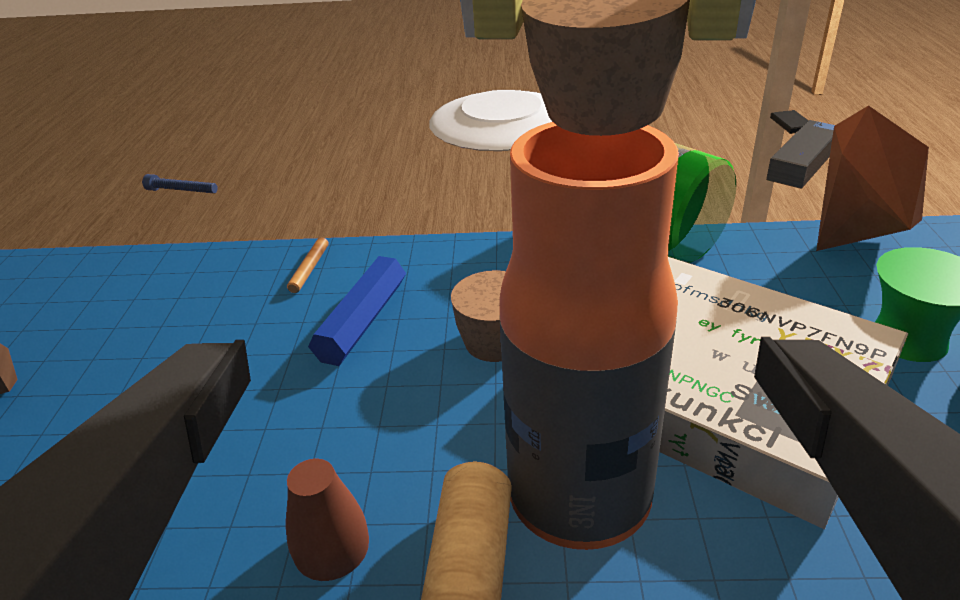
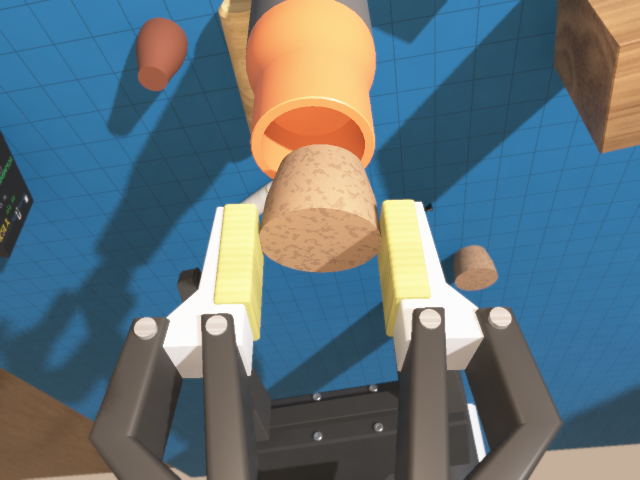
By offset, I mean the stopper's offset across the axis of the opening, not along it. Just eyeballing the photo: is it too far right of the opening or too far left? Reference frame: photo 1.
It's too far right.
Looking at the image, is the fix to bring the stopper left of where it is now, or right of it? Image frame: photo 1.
The fix is to bring it left.
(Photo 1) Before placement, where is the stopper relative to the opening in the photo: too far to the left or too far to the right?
It's too far to the right.
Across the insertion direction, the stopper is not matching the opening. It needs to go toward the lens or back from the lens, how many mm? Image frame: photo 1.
Back from the lens, 0.6 mm.
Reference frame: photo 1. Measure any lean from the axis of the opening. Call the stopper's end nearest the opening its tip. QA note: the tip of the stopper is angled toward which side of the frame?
Right
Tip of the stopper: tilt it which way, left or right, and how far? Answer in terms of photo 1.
3° to the left
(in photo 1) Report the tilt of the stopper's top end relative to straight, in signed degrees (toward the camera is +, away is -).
+5°
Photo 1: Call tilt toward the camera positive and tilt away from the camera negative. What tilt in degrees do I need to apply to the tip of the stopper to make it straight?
+5°
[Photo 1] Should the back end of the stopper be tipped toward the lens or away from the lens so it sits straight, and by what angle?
Away from the lens, 5°
